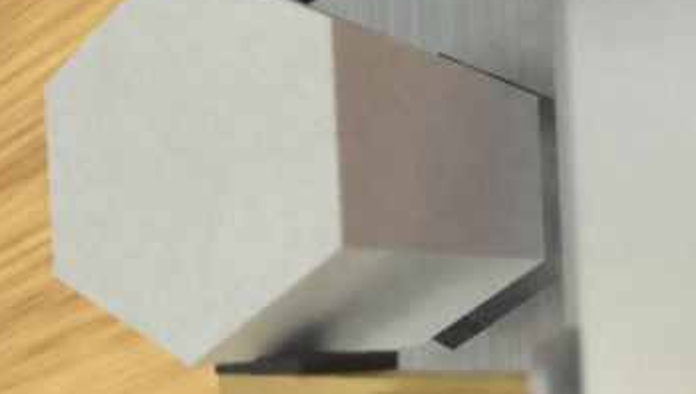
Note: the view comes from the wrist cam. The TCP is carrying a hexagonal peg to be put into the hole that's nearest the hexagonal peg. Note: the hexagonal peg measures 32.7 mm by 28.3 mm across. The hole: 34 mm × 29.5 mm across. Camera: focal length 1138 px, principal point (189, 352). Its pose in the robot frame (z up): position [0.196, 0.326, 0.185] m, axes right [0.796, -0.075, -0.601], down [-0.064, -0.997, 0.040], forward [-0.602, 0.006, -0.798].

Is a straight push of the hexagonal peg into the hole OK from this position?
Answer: Yes. It's lined up and straight, so push it straight in.
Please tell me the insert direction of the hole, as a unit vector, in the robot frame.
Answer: [0.00, 0.00, -1.00]
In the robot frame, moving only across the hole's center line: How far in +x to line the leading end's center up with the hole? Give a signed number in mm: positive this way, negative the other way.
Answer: -0.2
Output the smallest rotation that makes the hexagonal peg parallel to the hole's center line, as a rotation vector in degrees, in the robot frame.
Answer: [0, 0, 0]
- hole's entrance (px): (445, 201)
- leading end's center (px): (411, 194)
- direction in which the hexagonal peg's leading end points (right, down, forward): [0.60, -0.04, 0.80]
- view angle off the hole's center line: 25 degrees
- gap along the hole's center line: 9.1 mm
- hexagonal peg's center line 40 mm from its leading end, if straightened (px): (188, 158)
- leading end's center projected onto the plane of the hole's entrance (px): (447, 200)
